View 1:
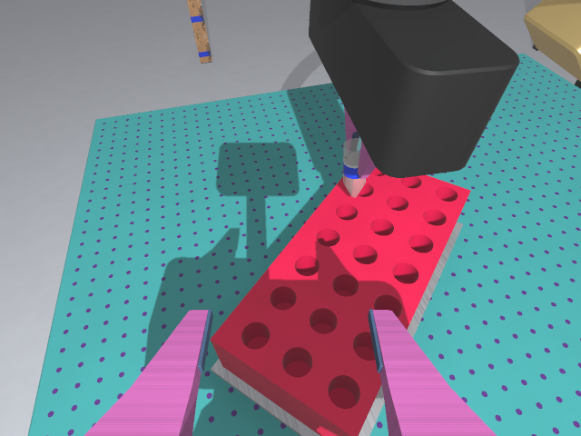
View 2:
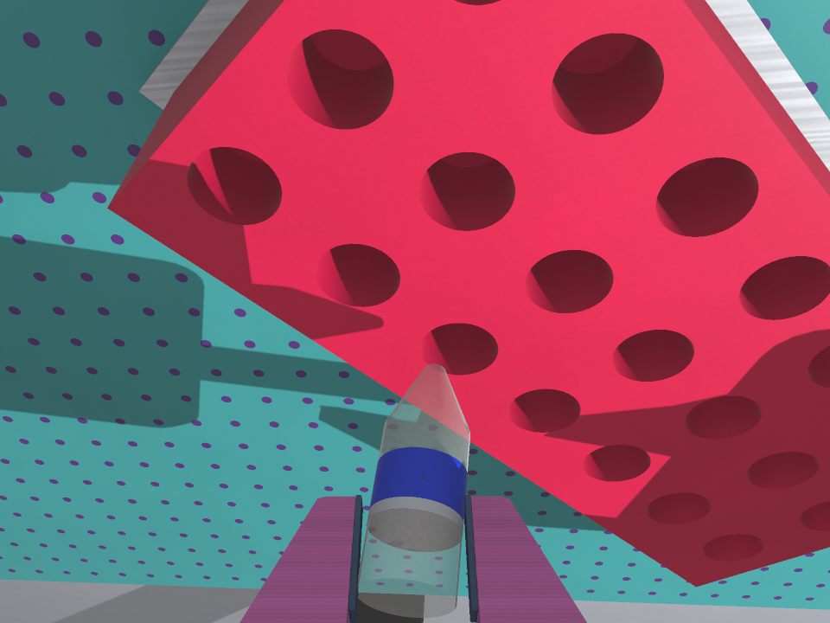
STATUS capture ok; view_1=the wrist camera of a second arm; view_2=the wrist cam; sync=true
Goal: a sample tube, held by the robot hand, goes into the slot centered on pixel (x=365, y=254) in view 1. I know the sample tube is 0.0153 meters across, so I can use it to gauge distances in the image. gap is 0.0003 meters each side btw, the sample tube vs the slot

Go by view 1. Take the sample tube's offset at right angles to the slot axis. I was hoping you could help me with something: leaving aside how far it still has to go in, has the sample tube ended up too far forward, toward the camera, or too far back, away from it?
back
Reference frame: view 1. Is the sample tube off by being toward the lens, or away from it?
Away from the lens, 42 mm.
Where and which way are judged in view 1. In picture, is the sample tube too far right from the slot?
No
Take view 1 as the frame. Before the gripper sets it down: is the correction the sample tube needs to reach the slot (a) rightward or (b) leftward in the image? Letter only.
a
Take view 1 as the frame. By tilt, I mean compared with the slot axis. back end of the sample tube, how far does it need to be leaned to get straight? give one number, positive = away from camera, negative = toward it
-2°
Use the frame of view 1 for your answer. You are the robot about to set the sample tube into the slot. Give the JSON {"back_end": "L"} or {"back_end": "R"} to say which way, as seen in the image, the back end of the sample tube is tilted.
{"back_end": "L"}
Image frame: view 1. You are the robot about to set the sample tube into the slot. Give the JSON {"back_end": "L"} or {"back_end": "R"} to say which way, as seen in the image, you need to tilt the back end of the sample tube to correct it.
{"back_end": "R"}
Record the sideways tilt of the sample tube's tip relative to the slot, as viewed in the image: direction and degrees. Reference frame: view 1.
Right, 4°
